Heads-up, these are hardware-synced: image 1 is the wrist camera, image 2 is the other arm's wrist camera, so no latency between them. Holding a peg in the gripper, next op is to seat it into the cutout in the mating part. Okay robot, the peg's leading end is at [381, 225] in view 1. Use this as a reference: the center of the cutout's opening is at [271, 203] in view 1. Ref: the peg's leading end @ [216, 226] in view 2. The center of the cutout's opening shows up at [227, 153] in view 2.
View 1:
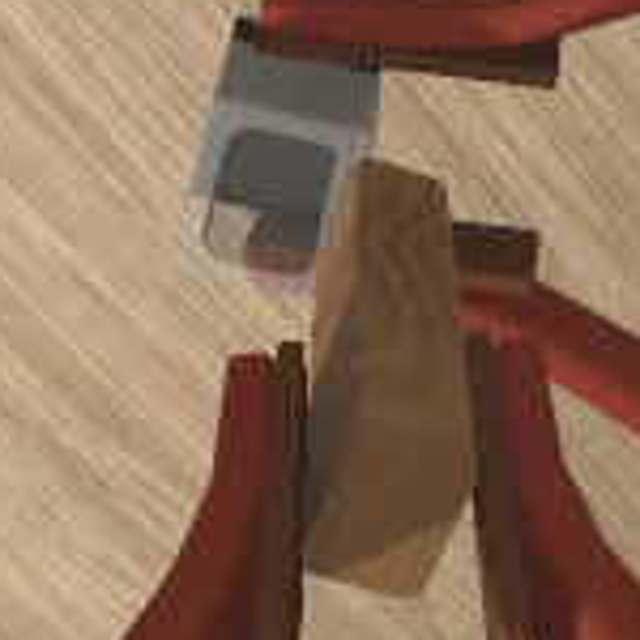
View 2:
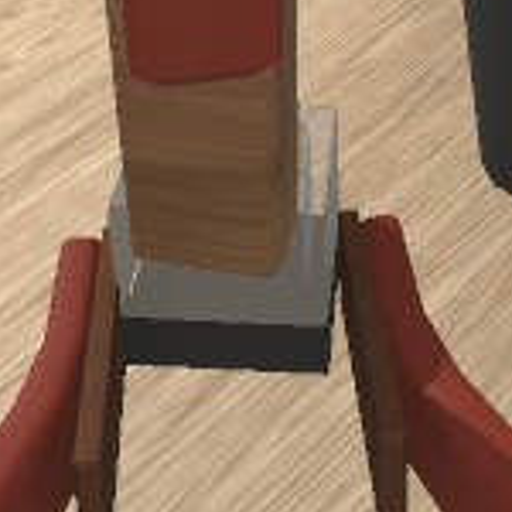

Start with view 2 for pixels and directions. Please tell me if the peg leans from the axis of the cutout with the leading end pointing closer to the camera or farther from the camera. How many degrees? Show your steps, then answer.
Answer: Leading end at [216, 226]
10 mm back along its center line: [212, 149]
If it were straight, that would be at [210, 146]
The difference has a component of 3.1 px closer to the camera
At about 6.54 px/mm, that's 3.1 / 6.54 = 0.5 mm
Its rear end leans asin(0.5 / 10) = 3° that way, so its leading end points farther from the camera
=> 3° farther

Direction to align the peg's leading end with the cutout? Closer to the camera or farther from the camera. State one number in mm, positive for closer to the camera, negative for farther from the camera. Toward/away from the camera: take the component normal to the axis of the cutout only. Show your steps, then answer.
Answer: View 2: leading end at [216, 226], cutout at [227, 153]
View 1: leading end at [381, 225], cutout at [271, 203]
Let g be the gap along the axis, d the offset away from view 2's camera, and s the offset to the right in view 2
s ≈ -1.8 mm
In view 2 it looks -7.1 mm out along the axis: 0.78 g + 0.62 d + 0.01 s = -7.1
In view 1 it looks 12.7 mm across the axis (right is positive): -0.99 d - 0.15 s = 12.7
Solving: g = 0.9 mm, d = -12.6 mm
=> -12.6

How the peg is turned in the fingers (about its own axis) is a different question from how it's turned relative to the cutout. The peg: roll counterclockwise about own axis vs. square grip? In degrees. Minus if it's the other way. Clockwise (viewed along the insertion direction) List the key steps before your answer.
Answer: Across its leading end, its midline runs from [143, 215] to [291, 237]
Square in the fingers, that would run from [139, 237] to [292, 215]
So it's rolled about 23° clockwise
=> -23

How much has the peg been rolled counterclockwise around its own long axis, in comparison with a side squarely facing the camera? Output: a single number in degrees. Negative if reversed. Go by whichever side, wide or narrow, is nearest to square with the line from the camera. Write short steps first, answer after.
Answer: Across its leading end, its midline runs from [143, 215] to [291, 237]
Square to the camera, that would run from [139, 233] to [292, 219]
So it's rolled about 18° clockwise
=> -18
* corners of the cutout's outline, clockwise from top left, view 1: [230, 122], [348, 149], [310, 281], [195, 255]
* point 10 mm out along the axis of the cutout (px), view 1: [261, 251]
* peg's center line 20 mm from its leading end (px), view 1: [384, 327]
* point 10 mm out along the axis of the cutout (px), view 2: [222, 78]
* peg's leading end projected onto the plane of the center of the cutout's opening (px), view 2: [217, 234]
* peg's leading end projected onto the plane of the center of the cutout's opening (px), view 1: [381, 221]

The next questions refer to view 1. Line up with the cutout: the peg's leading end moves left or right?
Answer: left

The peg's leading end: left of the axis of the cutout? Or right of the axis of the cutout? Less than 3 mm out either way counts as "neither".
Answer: right
